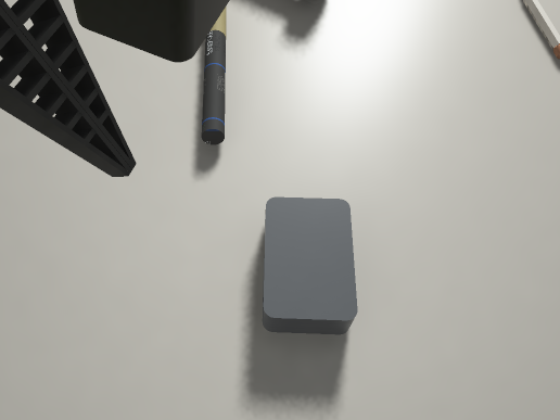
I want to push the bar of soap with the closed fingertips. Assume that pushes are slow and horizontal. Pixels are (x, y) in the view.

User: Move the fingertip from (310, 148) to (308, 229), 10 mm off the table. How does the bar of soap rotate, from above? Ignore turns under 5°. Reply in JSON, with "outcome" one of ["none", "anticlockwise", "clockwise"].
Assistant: {"outcome": "none"}

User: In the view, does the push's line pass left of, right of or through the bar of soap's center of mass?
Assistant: Through it

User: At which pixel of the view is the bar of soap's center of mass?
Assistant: (306, 263)

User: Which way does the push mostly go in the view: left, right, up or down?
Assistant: down
